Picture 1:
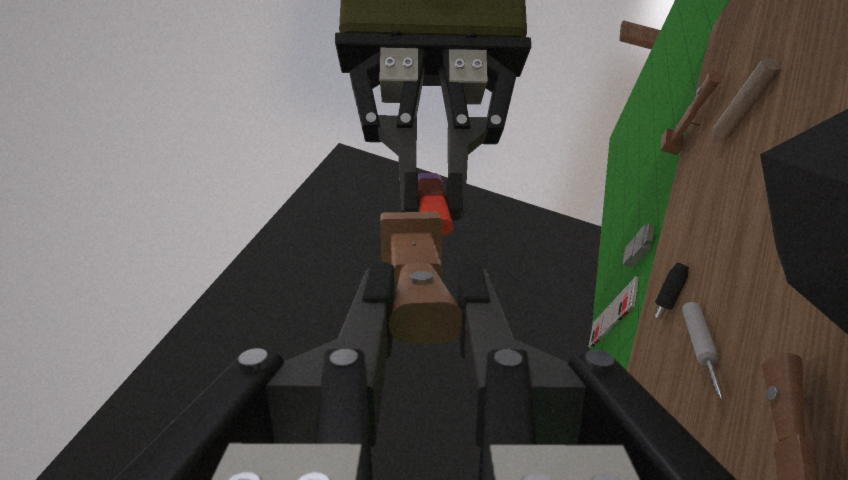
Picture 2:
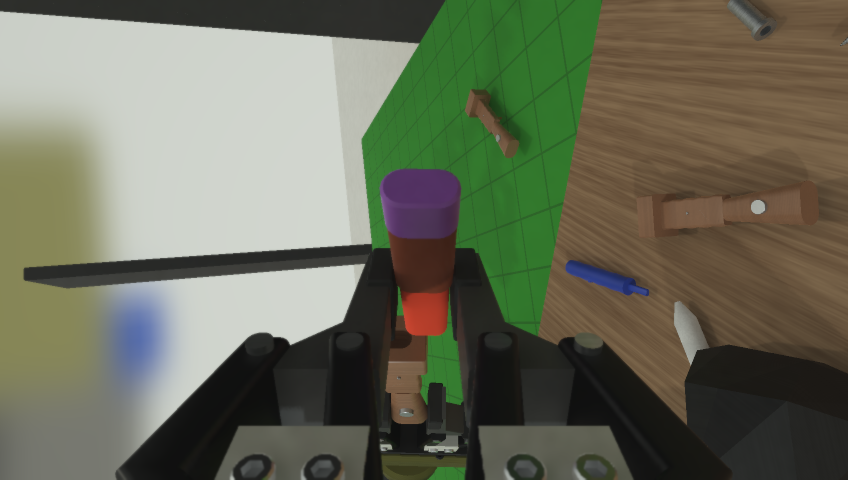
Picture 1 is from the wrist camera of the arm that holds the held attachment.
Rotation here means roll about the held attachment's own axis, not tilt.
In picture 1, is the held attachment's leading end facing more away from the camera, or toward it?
away
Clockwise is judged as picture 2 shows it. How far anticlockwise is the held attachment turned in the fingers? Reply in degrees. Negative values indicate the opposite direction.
0
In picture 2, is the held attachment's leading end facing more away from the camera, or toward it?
toward
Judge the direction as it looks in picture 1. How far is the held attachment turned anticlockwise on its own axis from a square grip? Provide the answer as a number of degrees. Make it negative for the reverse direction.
0
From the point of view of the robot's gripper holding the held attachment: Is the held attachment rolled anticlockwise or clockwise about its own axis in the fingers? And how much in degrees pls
0°
